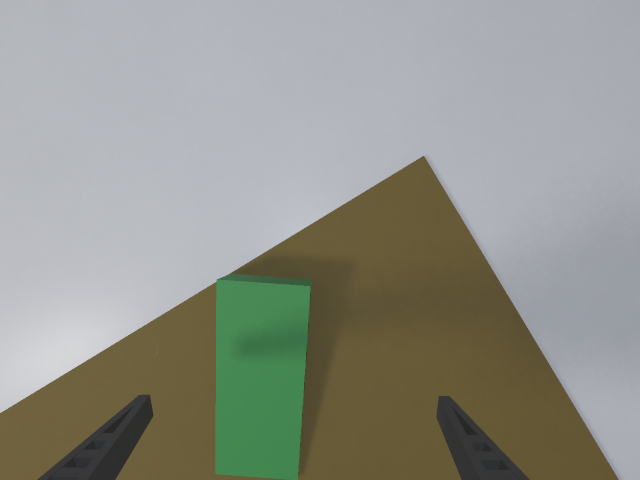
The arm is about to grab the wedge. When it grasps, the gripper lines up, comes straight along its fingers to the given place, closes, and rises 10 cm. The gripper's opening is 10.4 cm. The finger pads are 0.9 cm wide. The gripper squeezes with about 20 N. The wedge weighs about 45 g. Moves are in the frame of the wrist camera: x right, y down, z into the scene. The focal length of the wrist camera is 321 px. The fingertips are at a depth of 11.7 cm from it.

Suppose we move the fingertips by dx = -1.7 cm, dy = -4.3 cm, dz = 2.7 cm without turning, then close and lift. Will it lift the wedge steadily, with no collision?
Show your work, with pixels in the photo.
Open fingertips: (145, 279) and (378, 279)
Their height above the table: 1.7 cm
Way in: clear.
The fingers overlap it by 0.6 cm from their tips.
Width at the pads: 4.0 cm
Once gripped, the pads press on it head-on.
Weight: about 45 g
Center of mass: (263, 355)
The pads can hold that.
Answer: Yes.
